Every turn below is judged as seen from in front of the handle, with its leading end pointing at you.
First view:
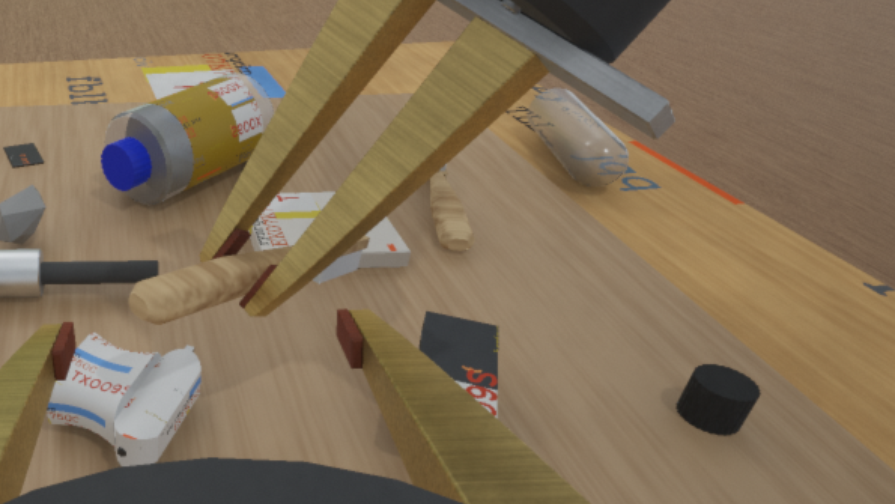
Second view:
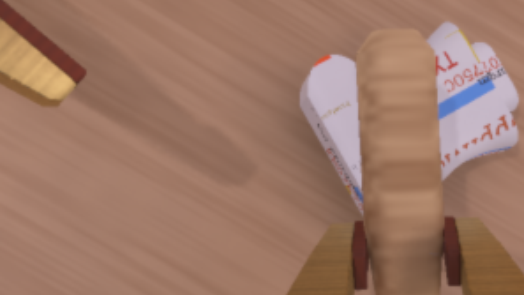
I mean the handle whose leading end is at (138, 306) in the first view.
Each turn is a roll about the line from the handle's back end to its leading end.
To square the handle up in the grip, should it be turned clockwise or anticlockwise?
Clockwise

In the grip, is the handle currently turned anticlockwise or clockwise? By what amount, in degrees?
Anticlockwise, 17 degrees
